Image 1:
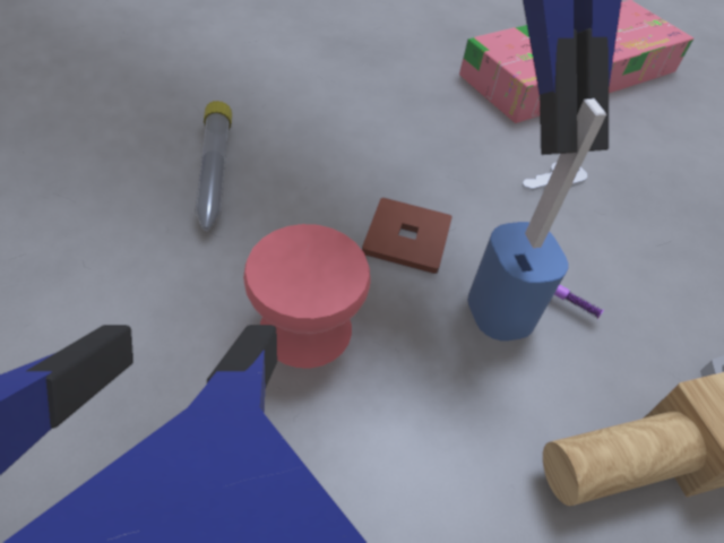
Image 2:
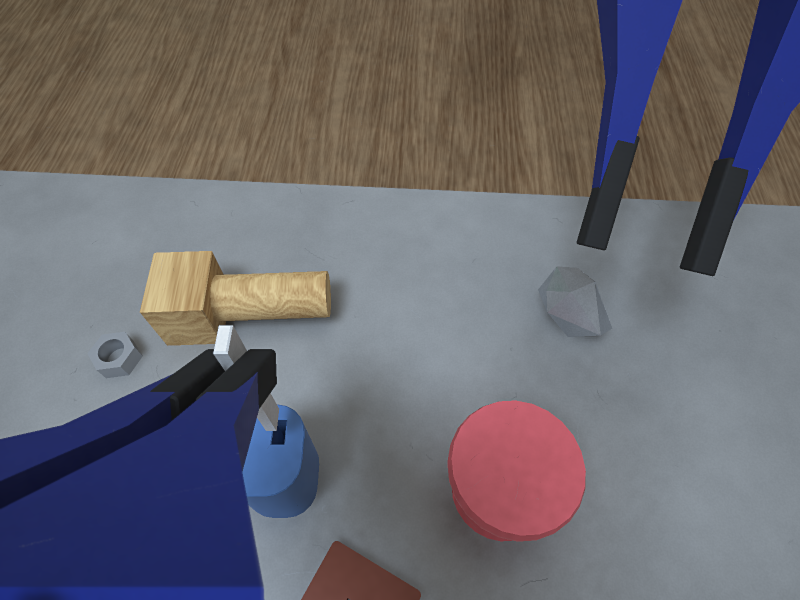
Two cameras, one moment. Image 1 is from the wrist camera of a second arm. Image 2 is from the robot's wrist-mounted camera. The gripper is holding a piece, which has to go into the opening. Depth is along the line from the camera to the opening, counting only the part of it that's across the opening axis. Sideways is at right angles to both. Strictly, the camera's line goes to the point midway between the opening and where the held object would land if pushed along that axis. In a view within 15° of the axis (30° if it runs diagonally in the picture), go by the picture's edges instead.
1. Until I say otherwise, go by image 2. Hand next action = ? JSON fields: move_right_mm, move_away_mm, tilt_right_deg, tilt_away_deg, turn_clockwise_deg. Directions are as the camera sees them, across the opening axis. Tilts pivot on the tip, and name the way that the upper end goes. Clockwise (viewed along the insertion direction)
{"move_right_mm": -0.3, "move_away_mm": 0.3, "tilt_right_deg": 0, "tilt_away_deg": 0, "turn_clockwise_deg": 0}
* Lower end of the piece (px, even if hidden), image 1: (532, 241)
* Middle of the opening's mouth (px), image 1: (523, 262)
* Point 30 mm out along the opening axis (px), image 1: (547, 211)
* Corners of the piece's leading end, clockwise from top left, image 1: (525, 235), (531, 234), (539, 247), (533, 248)
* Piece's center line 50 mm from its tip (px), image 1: (579, 141)
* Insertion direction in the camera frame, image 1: [-0.09, 0.64, 0.76]
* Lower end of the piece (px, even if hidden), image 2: (273, 420)
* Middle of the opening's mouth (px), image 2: (279, 431)
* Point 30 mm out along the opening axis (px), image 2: (261, 403)
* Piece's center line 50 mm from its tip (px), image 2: (236, 361)
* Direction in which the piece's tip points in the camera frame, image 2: [0.00, 0.52, 0.85]
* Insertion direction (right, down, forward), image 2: [0.00, 0.52, 0.85]
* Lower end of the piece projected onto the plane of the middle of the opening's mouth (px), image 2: (280, 431)
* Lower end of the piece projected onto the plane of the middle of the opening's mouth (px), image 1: (522, 262)
